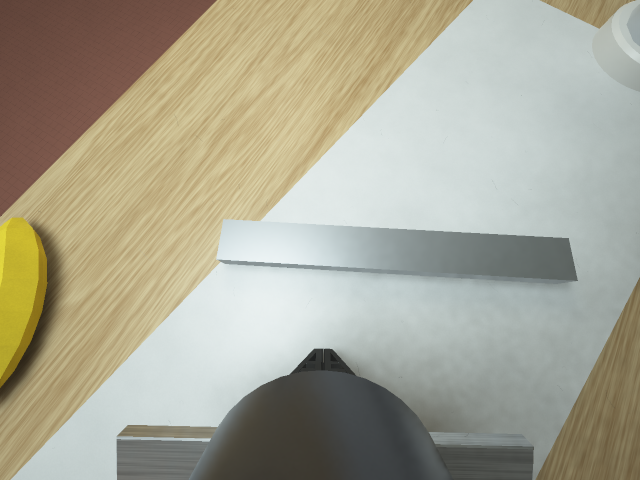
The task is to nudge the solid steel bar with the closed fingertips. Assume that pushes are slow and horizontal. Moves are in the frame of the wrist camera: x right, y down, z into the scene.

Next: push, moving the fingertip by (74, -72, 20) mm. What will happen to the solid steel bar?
It slides, and turns counterclockwise by about 10° (seen from above).
